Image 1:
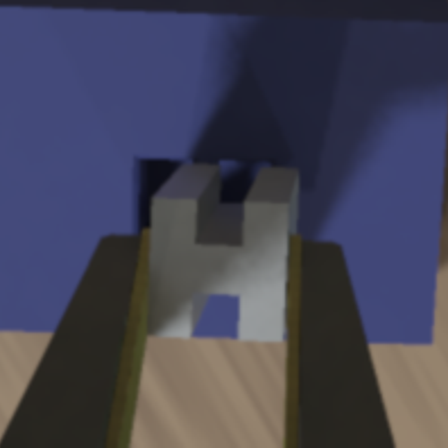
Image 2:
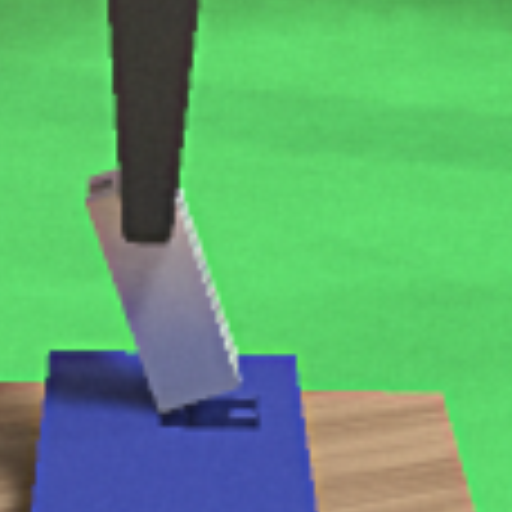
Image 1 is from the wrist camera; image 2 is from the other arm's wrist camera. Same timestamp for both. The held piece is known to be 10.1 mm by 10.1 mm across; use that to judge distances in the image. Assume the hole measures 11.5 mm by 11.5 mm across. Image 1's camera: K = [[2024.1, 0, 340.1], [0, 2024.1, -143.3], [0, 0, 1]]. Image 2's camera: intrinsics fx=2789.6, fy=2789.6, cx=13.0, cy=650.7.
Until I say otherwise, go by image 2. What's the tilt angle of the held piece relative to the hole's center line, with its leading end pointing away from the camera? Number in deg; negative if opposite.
+3
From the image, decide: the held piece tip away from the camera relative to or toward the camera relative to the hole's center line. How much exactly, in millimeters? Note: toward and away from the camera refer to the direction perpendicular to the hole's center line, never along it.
Away, 3.2 mm
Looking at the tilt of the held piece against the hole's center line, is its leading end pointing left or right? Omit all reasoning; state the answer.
Right
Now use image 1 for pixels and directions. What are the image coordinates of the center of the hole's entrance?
[203, 222]
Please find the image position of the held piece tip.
[238, 224]
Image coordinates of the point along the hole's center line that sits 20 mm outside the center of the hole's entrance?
[189, 339]
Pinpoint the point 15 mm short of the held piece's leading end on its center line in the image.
[228, 247]
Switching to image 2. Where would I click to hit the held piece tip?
[199, 384]
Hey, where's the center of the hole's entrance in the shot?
[207, 410]
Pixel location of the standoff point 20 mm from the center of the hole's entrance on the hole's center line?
[214, 248]
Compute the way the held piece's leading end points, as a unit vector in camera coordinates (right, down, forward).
[0.34, 0.85, 0.41]
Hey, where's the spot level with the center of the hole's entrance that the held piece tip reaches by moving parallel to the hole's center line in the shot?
[198, 400]
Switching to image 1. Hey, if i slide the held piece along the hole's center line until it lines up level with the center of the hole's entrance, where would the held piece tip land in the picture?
[239, 213]
